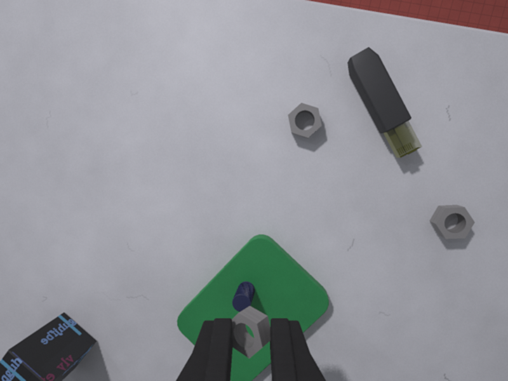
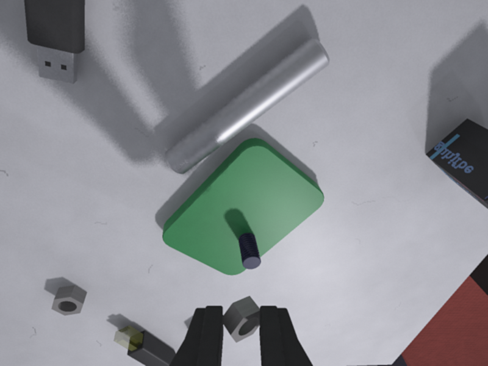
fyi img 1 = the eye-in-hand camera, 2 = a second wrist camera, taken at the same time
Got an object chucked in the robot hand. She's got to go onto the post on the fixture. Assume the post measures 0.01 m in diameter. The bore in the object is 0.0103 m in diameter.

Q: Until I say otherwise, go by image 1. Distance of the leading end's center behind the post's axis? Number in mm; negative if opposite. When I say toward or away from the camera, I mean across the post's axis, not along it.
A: -4.5
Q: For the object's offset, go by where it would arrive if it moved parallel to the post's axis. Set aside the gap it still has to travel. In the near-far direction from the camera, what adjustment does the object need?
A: Move it farther from the camera.
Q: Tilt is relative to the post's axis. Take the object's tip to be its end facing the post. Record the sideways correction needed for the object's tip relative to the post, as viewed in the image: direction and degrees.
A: Left, 26°
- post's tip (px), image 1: (241, 303)
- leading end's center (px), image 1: (255, 327)
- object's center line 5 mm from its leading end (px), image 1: (248, 332)
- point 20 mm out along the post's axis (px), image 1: (233, 323)
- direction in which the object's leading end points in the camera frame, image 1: [0.56, -0.06, 0.83]
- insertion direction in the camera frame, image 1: [0.13, -0.10, 0.99]
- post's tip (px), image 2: (251, 263)
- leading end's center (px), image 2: (237, 311)
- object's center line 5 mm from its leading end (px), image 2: (243, 320)
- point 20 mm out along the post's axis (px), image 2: (258, 296)
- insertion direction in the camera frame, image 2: [-0.13, -0.55, 0.83]
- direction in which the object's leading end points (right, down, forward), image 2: [-0.56, -0.48, 0.68]
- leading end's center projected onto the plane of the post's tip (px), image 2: (231, 267)
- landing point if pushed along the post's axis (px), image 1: (261, 301)
